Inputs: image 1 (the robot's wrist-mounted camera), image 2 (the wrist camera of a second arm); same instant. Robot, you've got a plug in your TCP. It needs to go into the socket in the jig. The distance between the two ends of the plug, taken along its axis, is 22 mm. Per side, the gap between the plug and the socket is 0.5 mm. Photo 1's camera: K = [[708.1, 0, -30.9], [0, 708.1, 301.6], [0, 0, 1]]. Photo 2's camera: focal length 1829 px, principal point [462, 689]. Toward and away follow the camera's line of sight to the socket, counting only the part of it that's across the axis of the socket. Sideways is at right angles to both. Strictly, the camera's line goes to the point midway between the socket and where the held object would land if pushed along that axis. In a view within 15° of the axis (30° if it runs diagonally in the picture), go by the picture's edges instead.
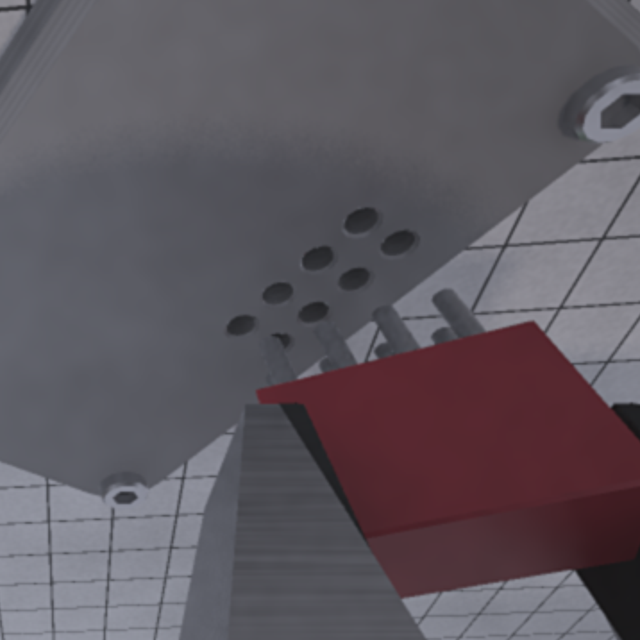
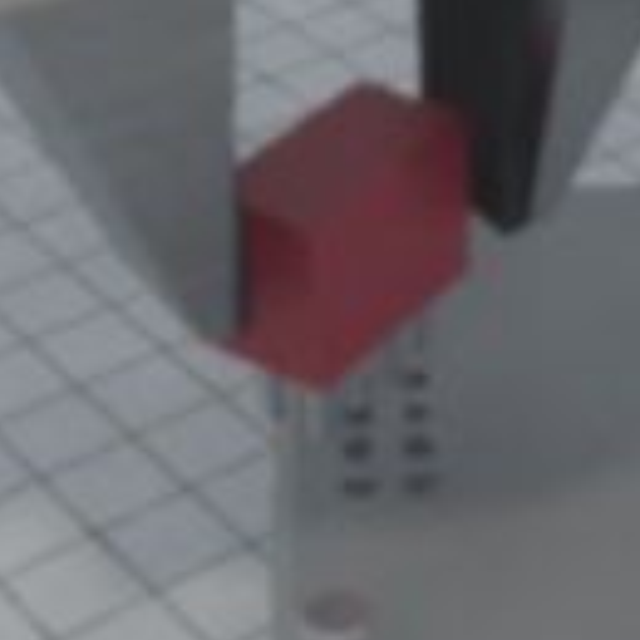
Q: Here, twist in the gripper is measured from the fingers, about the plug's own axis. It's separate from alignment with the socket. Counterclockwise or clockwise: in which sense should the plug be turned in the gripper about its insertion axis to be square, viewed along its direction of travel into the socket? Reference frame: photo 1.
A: Clockwise
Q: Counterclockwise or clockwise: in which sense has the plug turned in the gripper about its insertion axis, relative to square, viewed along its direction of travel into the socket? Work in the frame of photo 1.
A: Counterclockwise
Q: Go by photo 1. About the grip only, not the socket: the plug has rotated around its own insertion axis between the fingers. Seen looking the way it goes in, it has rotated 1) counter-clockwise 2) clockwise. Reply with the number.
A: 1
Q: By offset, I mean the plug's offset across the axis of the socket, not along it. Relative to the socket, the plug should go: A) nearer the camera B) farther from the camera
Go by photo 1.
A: A
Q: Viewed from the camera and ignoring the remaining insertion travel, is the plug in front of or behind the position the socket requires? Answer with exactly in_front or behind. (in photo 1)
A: behind
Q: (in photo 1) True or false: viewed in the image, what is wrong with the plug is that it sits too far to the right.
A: True
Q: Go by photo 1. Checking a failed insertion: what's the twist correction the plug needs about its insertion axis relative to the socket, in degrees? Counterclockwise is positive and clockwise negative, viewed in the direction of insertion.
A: 37°
